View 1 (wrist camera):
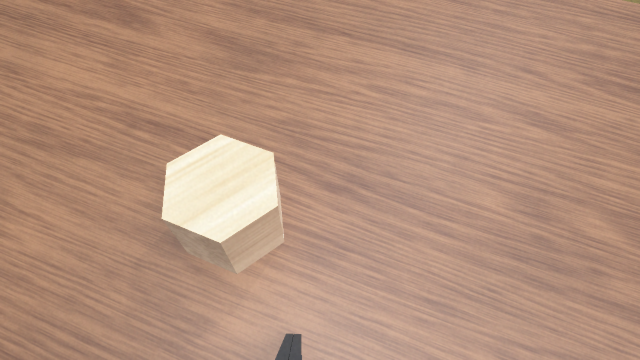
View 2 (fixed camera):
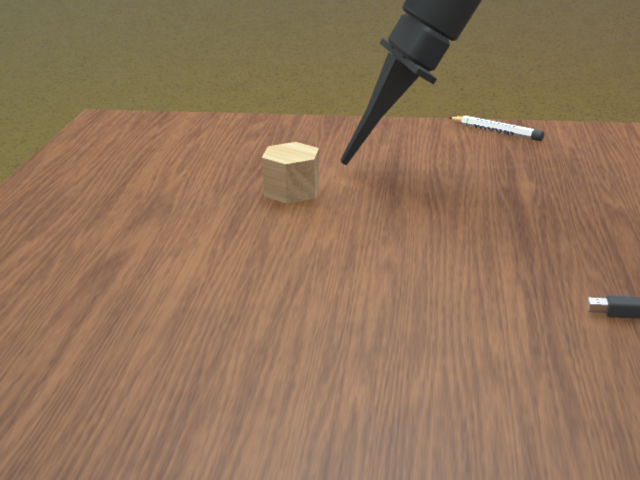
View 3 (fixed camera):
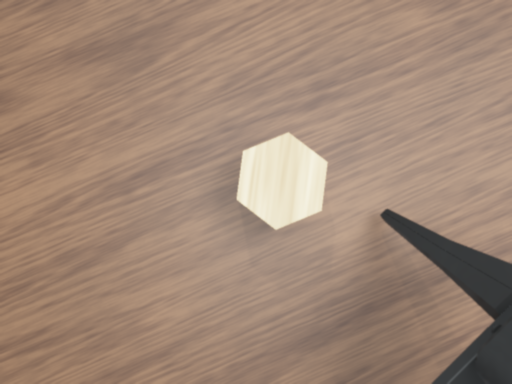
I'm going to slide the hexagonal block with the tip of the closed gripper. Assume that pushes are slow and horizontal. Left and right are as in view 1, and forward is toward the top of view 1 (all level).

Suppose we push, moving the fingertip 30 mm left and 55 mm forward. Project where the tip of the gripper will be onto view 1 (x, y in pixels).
(235, 218)

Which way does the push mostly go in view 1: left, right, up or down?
up

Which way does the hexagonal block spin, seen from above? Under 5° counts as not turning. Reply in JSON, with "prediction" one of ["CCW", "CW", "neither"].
{"prediction": "neither"}
